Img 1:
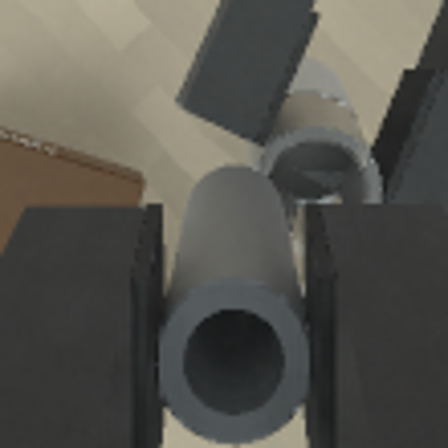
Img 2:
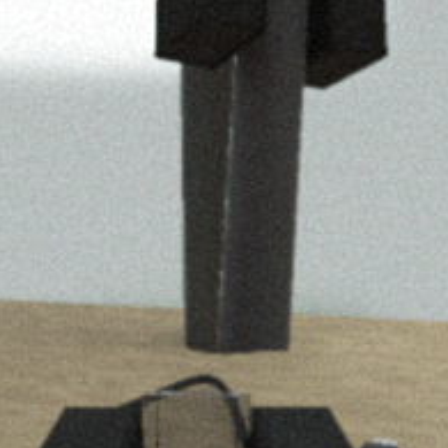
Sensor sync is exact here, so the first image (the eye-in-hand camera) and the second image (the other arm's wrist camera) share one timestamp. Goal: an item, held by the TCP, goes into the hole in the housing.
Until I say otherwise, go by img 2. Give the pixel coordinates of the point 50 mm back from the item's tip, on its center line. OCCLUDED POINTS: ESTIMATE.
(268, 83)
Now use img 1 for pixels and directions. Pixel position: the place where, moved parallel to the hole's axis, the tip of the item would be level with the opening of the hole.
(234, 198)
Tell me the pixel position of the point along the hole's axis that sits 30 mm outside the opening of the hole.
(332, 261)
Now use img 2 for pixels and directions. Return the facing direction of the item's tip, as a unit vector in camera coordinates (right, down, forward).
[-0.07, 0.99, -0.10]
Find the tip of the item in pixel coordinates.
(252, 346)
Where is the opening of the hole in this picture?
(197, 393)
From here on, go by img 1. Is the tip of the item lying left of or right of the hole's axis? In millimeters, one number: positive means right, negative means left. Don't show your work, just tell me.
-11.8
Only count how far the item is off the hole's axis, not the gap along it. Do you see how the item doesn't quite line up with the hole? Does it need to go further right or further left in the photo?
It needs to go further right.
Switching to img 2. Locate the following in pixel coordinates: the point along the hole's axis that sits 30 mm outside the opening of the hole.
(198, 225)
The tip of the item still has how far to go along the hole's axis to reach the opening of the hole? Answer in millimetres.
8.1 mm
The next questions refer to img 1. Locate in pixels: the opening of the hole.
(316, 191)
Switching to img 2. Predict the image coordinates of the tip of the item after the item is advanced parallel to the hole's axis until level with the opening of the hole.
(253, 392)
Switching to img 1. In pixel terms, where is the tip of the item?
(234, 215)
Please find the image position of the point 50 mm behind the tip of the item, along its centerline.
(234, 298)
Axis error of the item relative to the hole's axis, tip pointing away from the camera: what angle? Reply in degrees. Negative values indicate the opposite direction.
7.4
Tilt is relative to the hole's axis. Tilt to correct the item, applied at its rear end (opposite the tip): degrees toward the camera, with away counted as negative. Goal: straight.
-7.4°
